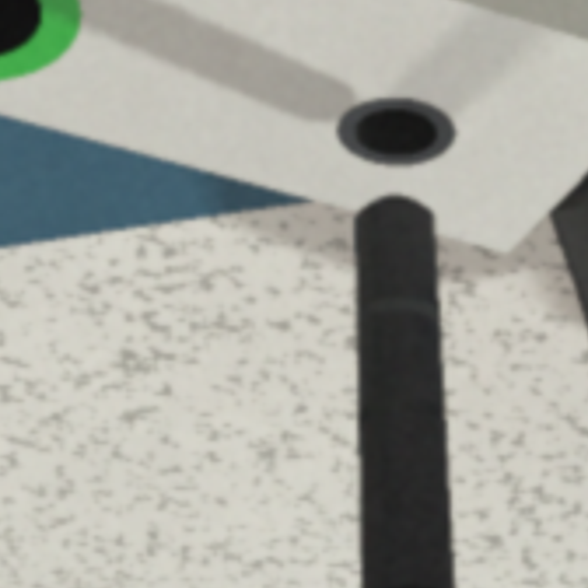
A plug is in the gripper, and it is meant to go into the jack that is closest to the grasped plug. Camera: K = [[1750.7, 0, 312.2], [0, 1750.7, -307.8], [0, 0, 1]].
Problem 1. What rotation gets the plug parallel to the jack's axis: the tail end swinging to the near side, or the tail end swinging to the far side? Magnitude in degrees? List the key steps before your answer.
If it were straight, the plug would be seen about 59° from end-on
It's seen about 59° from end-on
Its tail end leans 59 - 59 = 0°
Answer: 0°
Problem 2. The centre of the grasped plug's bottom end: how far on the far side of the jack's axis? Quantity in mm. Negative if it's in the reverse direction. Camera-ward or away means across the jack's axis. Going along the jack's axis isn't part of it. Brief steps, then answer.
Tip at [394, 209], jack at [396, 132]
Gap along the axis ≈ 7.1 mm
Pushed straight in, it lands at [395, 131]
Its miss has a component of 0.4 px to the near side
Scale that way ≈ 7.08 px/mm
Offset = 0.4 / 7.08 = 0.1 mm
Answer: -0.1
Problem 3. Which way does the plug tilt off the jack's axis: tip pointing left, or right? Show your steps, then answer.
Tip at [394, 209]
20 mm back along its center line: [403, 467]
If it were straight, that would be at [390, 466]
The difference has a component of 12.8 px right
At about 14.42 px/mm, that's 12.8 / 14.42 = 0.9 mm
Its tail end leans asin(0.9 / 20) = 3° that way, so its tip points left
Answer: Left
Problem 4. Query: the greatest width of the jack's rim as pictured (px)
83 px
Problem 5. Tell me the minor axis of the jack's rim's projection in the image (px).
48 px
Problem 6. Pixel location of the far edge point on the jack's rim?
[395, 155]
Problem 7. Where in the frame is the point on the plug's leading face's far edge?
[394, 224]
